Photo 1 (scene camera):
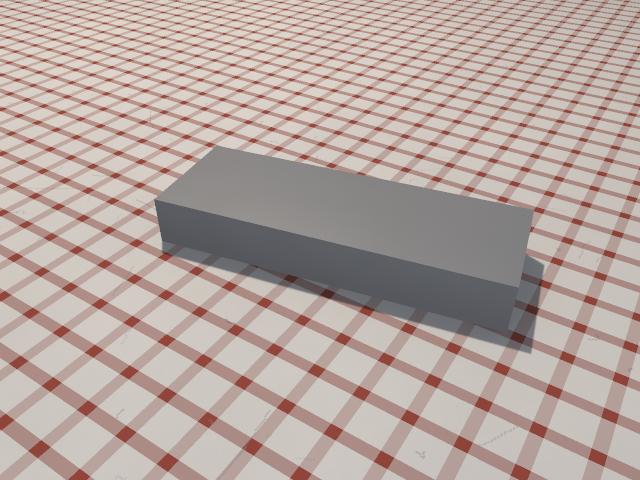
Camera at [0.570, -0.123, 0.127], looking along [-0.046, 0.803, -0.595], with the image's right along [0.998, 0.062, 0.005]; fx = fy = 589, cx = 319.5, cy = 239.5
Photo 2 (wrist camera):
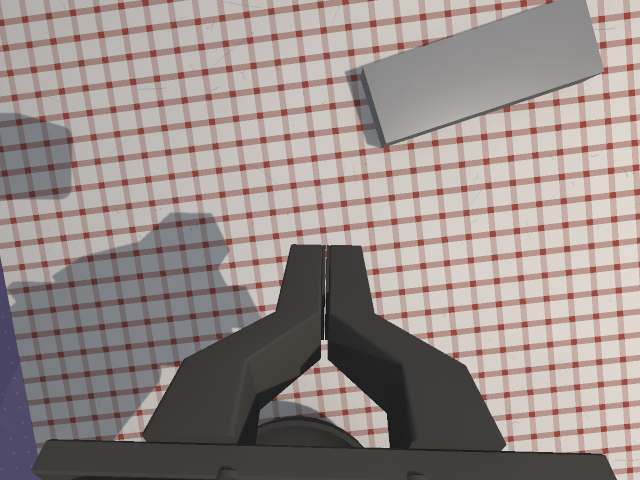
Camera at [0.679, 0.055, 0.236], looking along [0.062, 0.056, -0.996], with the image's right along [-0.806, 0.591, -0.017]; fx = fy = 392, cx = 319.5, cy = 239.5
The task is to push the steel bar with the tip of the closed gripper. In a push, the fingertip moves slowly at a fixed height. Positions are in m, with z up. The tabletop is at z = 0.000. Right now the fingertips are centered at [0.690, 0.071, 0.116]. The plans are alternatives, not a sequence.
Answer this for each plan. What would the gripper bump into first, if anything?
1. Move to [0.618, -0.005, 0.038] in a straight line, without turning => Nothing
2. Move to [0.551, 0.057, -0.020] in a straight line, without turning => The steel bar
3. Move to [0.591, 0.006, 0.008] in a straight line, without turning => The steel bar
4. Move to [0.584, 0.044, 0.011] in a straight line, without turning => The steel bar
